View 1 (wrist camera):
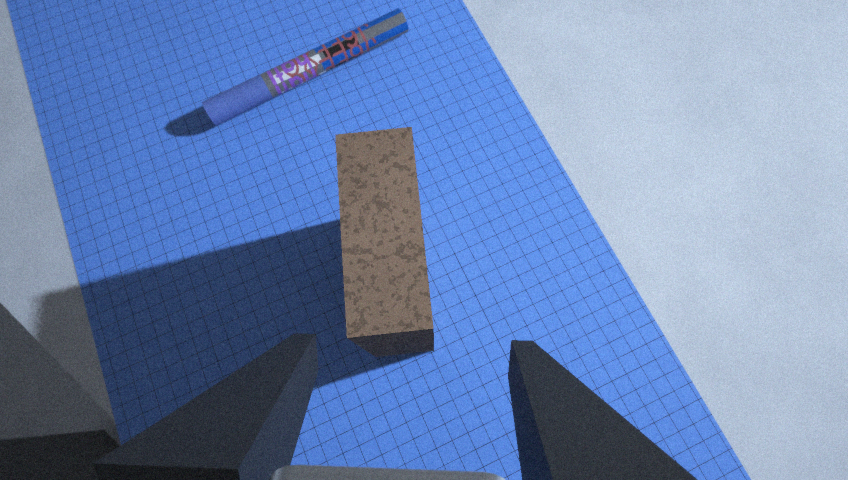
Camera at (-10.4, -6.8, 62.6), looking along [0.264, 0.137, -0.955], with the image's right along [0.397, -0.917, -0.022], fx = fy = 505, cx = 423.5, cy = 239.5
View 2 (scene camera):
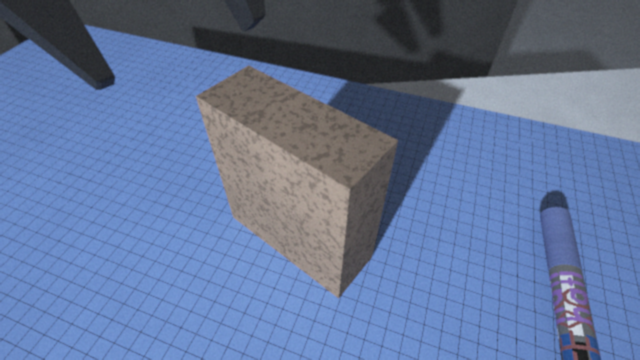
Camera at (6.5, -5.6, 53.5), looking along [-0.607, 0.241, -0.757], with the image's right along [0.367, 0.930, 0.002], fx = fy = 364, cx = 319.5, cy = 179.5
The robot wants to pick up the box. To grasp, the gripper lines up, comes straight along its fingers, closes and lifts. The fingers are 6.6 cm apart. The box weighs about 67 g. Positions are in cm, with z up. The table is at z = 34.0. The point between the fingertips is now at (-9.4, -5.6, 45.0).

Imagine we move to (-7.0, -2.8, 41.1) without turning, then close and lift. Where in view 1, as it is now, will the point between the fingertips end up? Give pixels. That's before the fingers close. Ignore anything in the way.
(380, 284)

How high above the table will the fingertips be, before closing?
7.1 cm

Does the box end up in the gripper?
Yes
